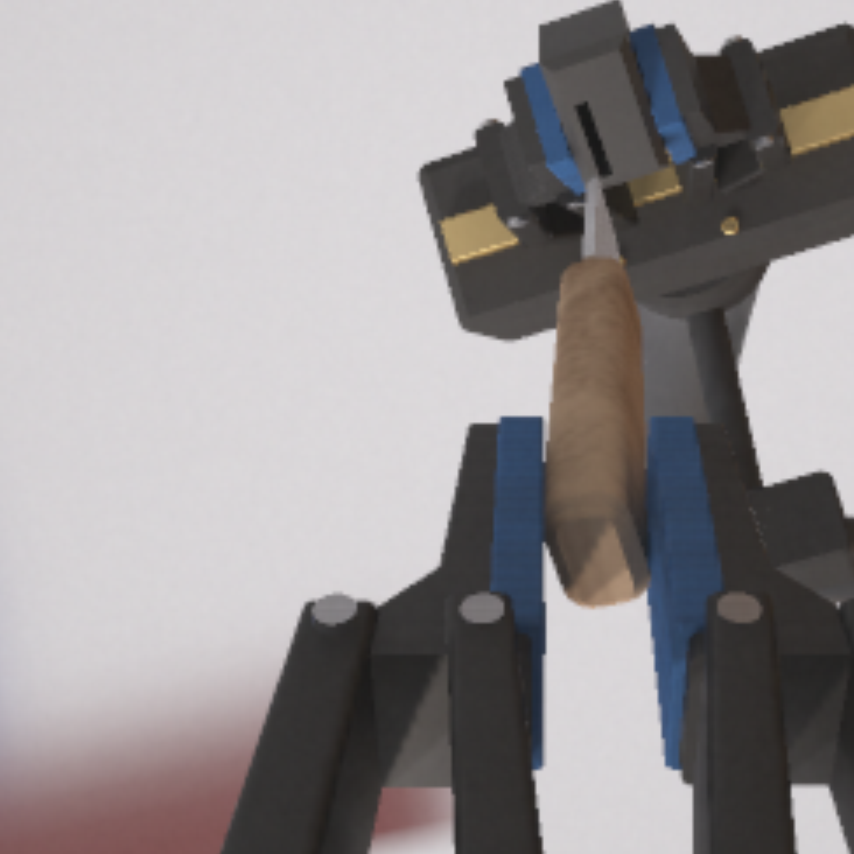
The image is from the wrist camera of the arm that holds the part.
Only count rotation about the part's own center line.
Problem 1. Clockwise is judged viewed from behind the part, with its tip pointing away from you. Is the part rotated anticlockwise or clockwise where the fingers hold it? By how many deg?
17° anticlockwise
